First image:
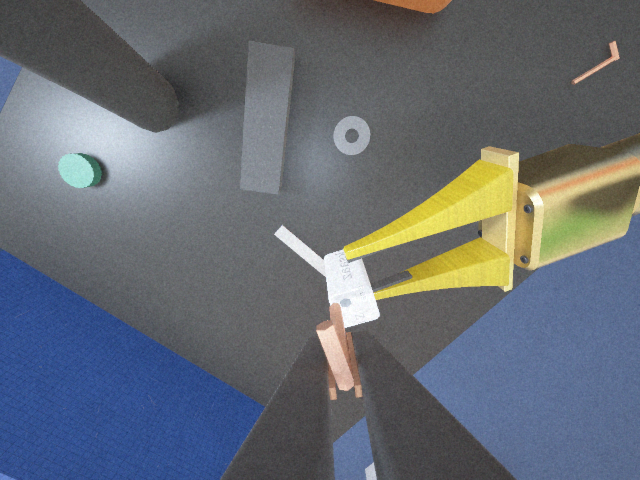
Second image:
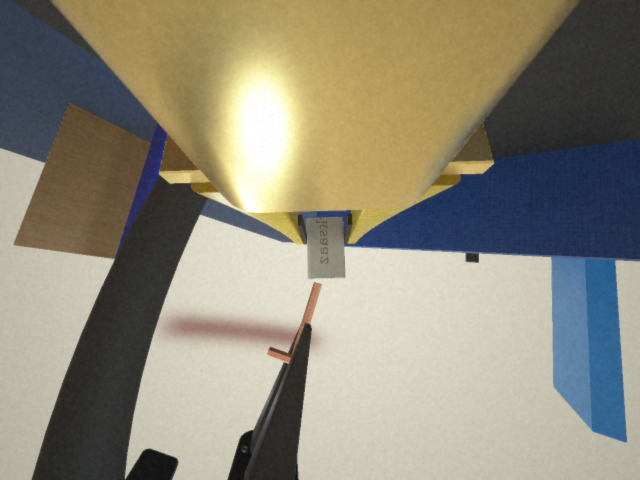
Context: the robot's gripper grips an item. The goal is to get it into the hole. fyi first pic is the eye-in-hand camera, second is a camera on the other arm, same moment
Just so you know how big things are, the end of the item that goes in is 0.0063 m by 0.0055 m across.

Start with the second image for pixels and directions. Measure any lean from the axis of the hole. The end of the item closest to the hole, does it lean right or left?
It leans right.
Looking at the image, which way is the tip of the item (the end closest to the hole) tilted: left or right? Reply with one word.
right
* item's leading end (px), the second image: (318, 283)
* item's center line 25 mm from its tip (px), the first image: (338, 331)
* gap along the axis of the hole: 2.8 mm
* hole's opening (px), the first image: (345, 302)
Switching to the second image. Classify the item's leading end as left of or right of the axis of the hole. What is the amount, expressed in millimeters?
left, 1.1 mm
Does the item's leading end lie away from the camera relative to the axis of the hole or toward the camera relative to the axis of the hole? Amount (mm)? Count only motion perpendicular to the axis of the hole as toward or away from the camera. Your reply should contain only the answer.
away, 5.6 mm
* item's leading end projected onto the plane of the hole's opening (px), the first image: (334, 303)
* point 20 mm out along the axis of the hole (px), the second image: (320, 308)
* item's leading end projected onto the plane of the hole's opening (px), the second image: (317, 279)
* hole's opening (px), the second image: (319, 279)
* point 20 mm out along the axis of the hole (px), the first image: (351, 332)
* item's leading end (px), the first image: (335, 307)
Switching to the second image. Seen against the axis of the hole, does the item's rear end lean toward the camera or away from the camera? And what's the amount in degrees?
toward, 1.9 deg
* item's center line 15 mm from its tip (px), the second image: (311, 303)
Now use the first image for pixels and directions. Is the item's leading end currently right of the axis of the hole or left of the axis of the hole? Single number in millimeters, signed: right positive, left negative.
-5.7
